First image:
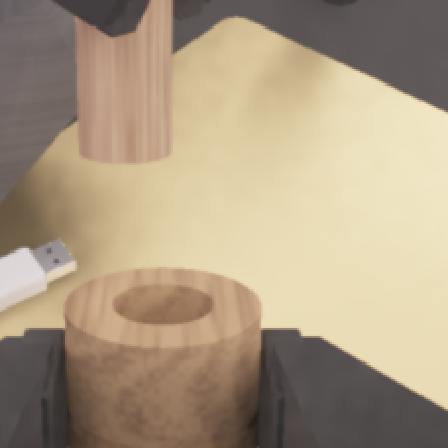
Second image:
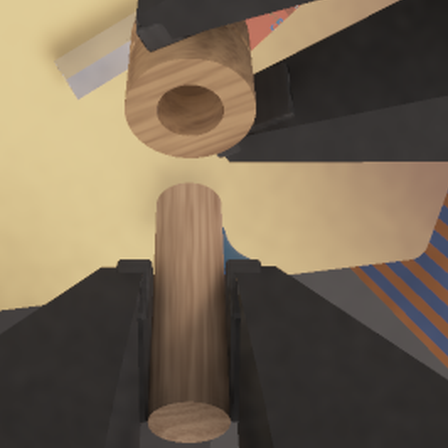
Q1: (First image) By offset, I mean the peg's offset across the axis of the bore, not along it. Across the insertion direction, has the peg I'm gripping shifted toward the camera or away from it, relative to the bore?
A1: It has shifted away from the camera.
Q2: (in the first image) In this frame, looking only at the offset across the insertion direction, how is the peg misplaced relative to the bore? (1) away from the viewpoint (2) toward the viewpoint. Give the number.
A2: 1
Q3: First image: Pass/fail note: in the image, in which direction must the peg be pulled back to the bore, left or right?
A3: Right
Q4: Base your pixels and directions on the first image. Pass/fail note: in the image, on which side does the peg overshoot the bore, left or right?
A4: Left
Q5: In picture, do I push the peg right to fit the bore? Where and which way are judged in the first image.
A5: Yes
